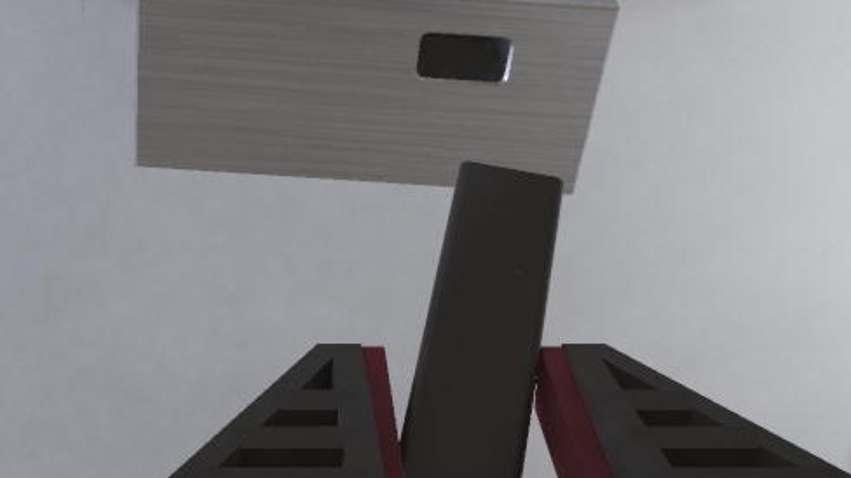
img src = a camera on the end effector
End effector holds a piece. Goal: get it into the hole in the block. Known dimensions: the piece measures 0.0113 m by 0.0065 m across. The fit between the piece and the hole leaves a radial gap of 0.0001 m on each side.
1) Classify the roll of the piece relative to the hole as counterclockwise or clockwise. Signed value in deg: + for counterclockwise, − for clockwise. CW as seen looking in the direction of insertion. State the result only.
4
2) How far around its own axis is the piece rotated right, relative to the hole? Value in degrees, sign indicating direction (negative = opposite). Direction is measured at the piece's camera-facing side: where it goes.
-4
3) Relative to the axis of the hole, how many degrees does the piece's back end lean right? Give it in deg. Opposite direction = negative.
-18
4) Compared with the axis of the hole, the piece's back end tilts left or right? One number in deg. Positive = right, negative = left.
-18
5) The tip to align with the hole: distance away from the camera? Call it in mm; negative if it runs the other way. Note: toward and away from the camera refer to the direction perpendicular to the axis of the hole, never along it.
0.0
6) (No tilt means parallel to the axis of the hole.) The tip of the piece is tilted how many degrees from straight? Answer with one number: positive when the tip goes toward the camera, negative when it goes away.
+10°
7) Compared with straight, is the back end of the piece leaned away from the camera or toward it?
Away from the camera
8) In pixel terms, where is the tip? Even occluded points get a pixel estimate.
(509, 187)
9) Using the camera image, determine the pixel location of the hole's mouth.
(463, 59)
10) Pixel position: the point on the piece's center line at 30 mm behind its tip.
(465, 432)
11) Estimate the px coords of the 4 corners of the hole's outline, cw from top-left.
(421, 33), (512, 40), (503, 84), (415, 78)
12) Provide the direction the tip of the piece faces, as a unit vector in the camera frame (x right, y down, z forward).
[0.26, -0.70, 0.66]
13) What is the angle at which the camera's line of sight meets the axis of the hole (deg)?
32 degrees
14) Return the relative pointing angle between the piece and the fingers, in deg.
31 degrees
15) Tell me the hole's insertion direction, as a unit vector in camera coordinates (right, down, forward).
[0.02, -0.53, 0.85]
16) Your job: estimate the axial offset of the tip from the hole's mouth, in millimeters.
27.8 mm
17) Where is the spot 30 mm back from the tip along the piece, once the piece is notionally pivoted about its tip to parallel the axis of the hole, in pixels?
(557, 392)
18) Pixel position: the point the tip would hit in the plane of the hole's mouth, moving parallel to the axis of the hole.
(478, 55)
